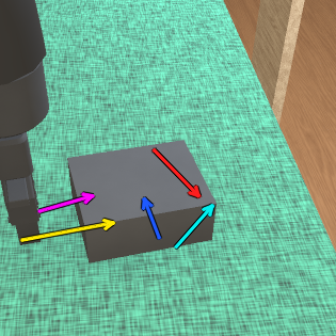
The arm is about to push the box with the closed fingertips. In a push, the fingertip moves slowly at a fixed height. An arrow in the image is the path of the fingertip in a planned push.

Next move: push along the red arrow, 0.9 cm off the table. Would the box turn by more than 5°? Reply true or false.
true
